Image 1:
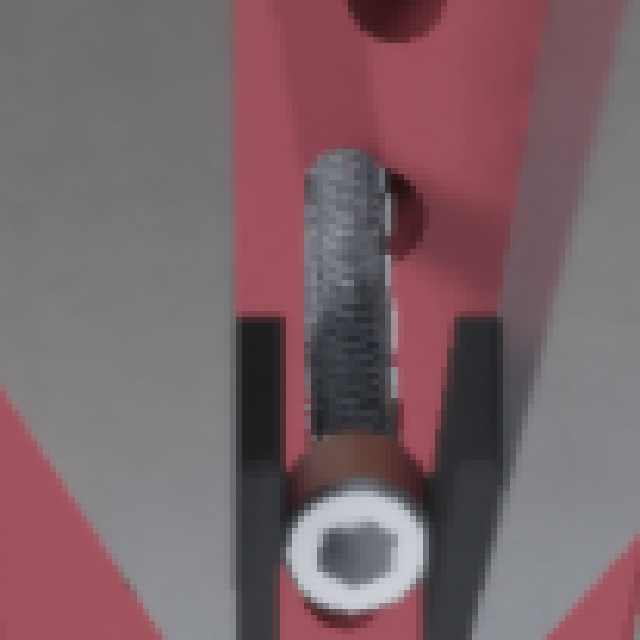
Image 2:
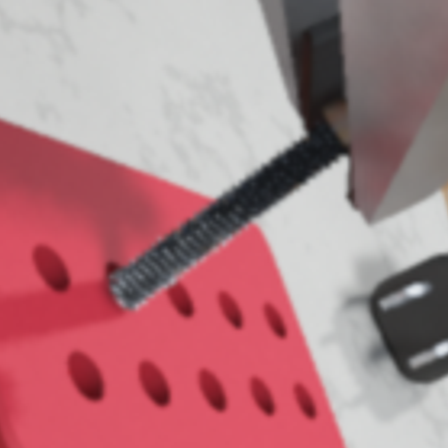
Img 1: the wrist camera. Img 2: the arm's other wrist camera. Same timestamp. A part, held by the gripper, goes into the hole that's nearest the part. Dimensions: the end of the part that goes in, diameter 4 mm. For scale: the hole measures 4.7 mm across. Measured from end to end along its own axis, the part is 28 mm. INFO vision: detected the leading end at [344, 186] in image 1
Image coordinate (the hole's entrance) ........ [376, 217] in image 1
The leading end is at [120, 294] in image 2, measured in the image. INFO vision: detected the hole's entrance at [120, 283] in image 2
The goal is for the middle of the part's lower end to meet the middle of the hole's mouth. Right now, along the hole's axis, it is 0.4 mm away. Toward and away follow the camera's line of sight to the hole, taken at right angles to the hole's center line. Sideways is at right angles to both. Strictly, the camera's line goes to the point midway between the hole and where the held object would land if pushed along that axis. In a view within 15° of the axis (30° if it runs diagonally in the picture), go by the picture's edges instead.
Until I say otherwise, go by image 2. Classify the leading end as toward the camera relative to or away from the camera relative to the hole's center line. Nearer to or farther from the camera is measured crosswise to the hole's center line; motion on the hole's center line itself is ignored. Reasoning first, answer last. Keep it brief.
Image 2: leading end at [120, 294], hole at [120, 283]
Image 1: leading end at [344, 186], hole at [376, 217]
Let g be the gap along the axis, d the offset away from image 2's camera, and s the offset downward in image 2
s ≈ 0.8 mm
In image 2 it looks -0.5 mm out along the axis: 0.88 g + 0.47 d = -0.5
In image 1 it looks -1.8 mm across the axis (right is positive): 0.56 d - 0.83 s = -1.8
Solving: g = 0.5 mm, d = -2.0 mm
Answer: Toward
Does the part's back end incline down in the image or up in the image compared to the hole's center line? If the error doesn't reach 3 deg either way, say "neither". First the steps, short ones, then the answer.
Leading end at [120, 294]
20 mm back along its center line: [297, 164]
If it were straight, that would be at [305, 190]
The difference has a component of 26.2 px up in the image
At about 11.75 px/mm, that's 26.2 / 11.75 = 2.2 mm
Its back end leans asin(2.2 / 20) = 6° that way, so its leading end points down in the image
Answer: Up
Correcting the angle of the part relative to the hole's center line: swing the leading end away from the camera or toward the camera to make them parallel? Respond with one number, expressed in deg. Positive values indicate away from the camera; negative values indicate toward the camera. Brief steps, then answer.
If it were straight, the part would be seen about 62° from end-on
It's seen about 69° from end-on
Its back end leans 69 - 62 = 7° away from the camera, so its leading end points toward the camera
Answer: 7
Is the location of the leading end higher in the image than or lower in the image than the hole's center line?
Lower
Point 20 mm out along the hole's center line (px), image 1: [318, 428]
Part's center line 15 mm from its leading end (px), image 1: [350, 365]
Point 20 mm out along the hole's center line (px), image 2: [302, 180]
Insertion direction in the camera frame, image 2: [-0.83, 0.37, 0.42]
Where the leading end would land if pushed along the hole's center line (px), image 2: [116, 297]
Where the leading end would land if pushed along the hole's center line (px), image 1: [345, 182]
